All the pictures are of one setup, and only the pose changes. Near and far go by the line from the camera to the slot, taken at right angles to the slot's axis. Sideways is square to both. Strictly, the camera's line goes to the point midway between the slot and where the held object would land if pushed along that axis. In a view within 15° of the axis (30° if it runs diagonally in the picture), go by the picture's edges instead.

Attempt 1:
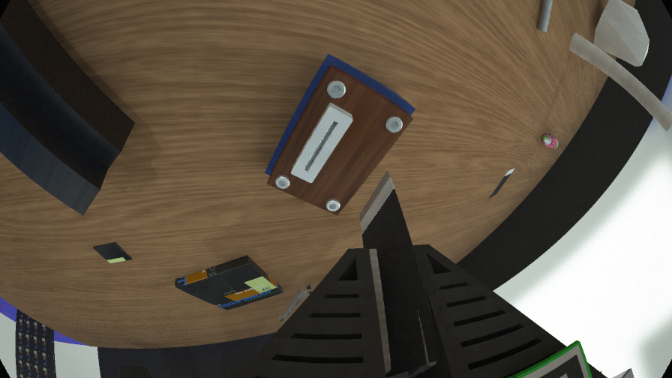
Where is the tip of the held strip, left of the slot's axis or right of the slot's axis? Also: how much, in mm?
Right, 17.5 mm
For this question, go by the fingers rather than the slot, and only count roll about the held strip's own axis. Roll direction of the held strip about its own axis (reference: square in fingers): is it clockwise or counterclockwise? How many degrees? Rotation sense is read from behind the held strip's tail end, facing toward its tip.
Clockwise, 24 deg
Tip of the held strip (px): [373, 194]
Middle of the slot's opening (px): [319, 147]
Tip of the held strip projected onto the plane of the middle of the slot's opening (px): [370, 179]

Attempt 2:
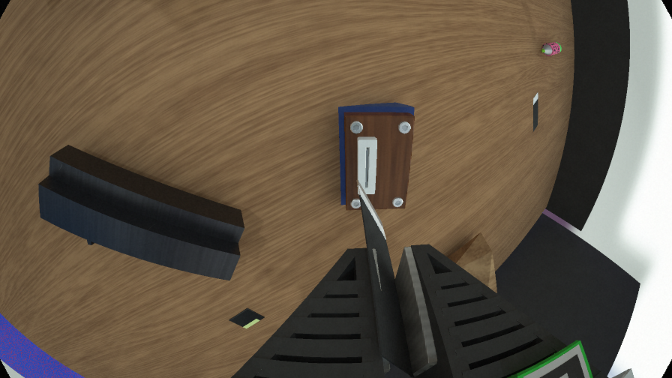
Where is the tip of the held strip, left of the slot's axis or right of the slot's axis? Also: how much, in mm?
Left, 2.2 mm
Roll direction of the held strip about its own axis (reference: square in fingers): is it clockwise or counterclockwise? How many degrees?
Counterclockwise, 27 deg
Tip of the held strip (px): [370, 202]
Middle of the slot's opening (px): [367, 168]
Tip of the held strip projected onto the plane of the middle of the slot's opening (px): [361, 164]

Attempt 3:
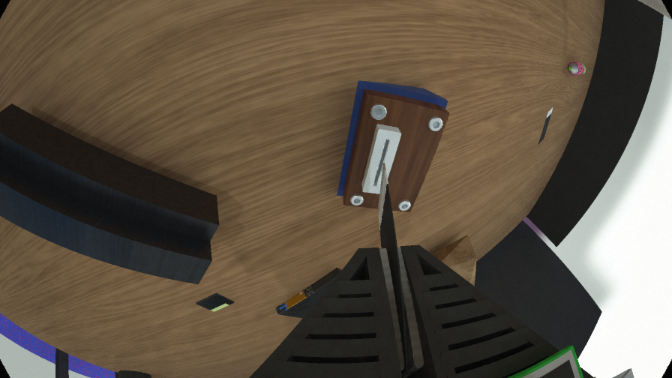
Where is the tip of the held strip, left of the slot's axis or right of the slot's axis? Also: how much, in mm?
Left, 2.1 mm
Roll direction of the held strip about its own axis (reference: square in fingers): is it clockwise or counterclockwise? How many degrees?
0 deg
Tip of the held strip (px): [381, 188]
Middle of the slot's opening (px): [381, 164]
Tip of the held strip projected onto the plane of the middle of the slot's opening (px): [375, 163]

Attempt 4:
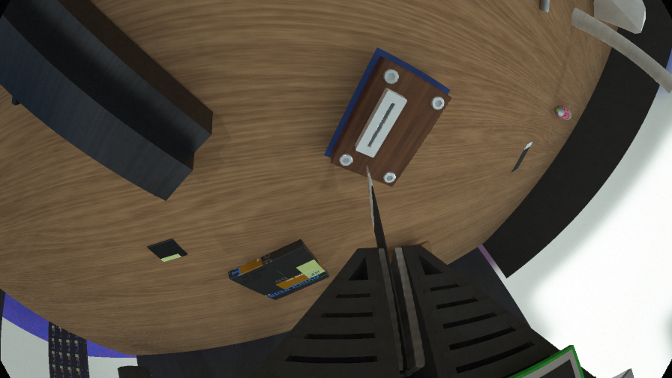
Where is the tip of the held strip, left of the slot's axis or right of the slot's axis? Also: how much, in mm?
Left, 10.2 mm
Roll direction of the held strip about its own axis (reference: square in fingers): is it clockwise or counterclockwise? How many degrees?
Counterclockwise, 7 deg
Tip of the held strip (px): [369, 190]
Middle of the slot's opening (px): [380, 125]
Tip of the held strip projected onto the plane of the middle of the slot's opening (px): [363, 153]

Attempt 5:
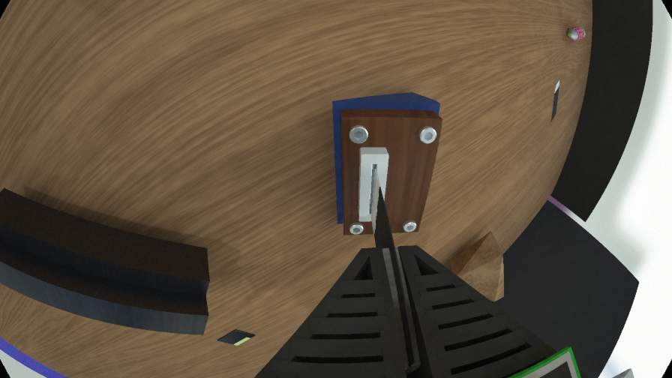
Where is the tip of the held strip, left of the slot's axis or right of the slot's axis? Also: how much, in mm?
0.0 mm
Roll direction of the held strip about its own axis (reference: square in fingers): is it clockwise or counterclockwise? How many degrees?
0 deg
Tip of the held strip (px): [373, 194]
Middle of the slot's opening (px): [372, 191]
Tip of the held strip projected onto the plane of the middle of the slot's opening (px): [372, 191]

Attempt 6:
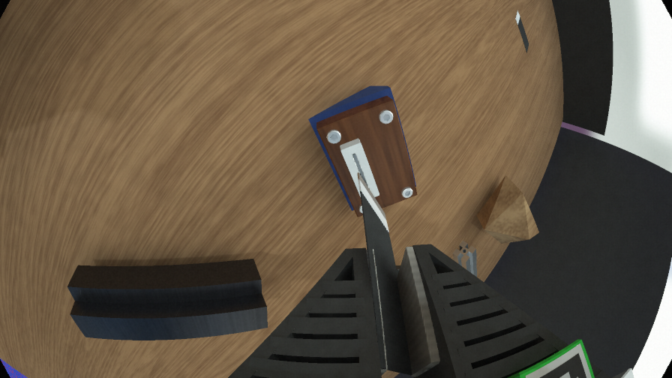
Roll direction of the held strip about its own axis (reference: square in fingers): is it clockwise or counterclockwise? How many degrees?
Counterclockwise, 30 deg
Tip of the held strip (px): [372, 194]
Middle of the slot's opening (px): [361, 174]
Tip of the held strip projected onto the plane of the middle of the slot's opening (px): [360, 162]

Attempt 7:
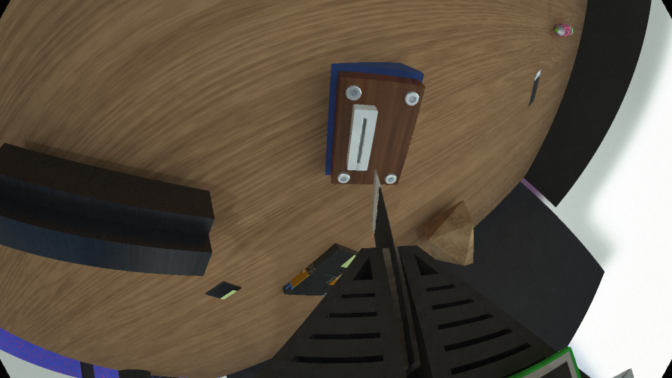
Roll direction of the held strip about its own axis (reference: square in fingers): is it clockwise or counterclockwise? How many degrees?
0 deg
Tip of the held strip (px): [373, 194]
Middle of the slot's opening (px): [361, 142]
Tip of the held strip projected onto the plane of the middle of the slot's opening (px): [363, 153]
